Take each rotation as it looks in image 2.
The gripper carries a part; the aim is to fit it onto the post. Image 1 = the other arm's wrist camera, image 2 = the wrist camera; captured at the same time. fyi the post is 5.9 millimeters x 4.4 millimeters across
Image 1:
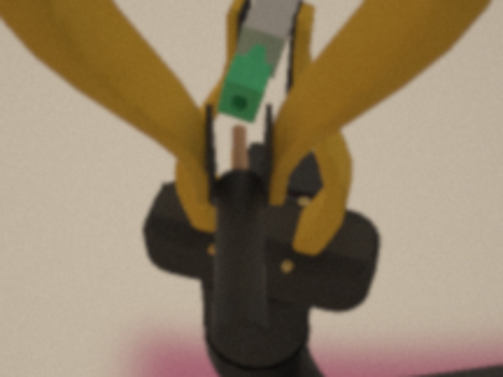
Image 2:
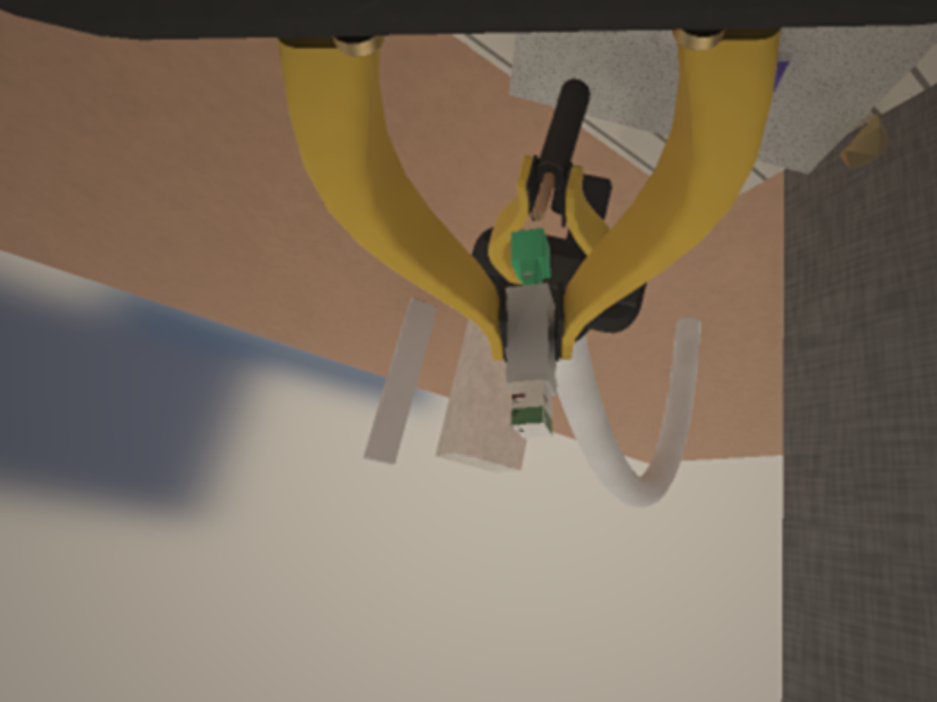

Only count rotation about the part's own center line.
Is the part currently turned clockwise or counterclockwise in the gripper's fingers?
counterclockwise
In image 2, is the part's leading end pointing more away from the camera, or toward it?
away
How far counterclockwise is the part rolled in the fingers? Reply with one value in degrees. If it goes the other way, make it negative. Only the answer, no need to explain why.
11
